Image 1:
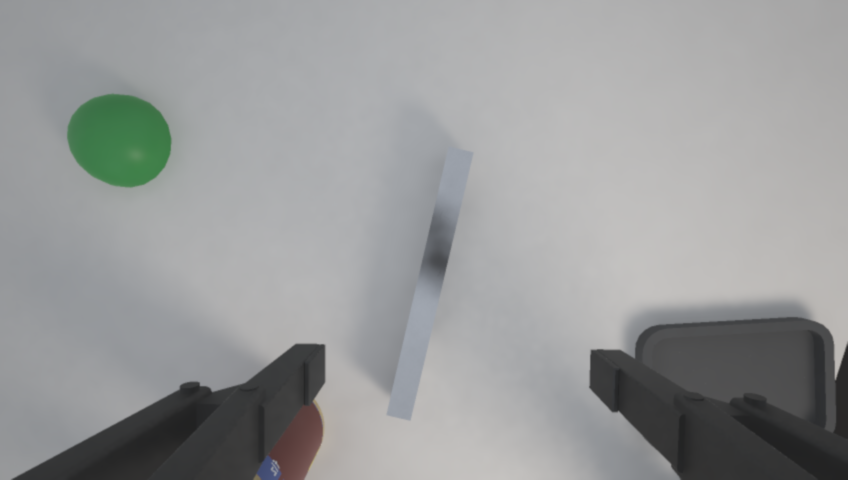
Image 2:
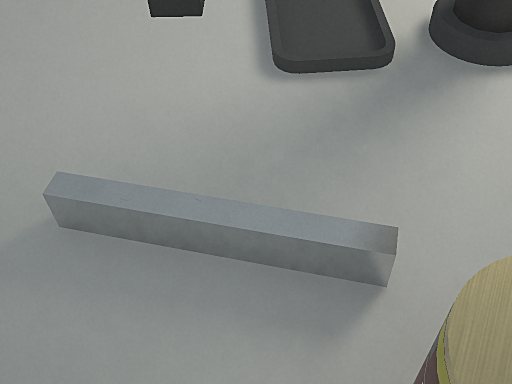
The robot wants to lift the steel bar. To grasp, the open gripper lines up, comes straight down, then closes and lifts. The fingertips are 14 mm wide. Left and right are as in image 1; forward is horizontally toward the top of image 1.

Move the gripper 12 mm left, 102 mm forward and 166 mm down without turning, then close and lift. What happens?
It swings in the fingers, since they grip too far from its center of mass.

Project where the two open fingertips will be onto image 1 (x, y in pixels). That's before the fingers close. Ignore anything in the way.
[364, 154] and [492, 155]

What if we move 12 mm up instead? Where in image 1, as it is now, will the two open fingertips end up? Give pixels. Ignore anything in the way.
[316, 375] and [602, 380]

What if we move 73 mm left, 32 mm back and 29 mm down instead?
[179, 411] and [396, 416]
